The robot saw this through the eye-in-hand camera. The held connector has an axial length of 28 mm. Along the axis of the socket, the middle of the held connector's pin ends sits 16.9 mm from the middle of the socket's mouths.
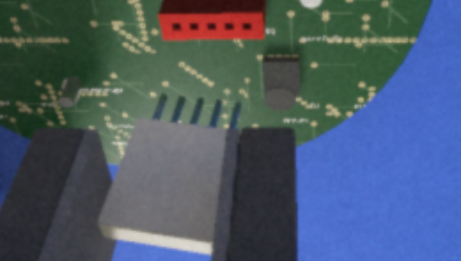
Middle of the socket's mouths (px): (211, 26)
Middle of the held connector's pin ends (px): (201, 99)
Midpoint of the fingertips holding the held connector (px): (171, 174)
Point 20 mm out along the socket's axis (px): (197, 98)
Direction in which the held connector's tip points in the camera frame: [0.21, -0.74, 0.63]
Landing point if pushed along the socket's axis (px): (212, 39)
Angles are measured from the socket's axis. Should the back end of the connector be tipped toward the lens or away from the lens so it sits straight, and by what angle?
Toward the lens, 8°
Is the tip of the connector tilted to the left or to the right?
The tip is tilted to the right.
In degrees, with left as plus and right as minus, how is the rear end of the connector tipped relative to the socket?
+6°
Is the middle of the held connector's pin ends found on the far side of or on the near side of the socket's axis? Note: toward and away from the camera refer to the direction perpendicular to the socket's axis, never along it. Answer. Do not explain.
Far side
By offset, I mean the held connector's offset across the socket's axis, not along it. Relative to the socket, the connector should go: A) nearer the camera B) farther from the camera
A
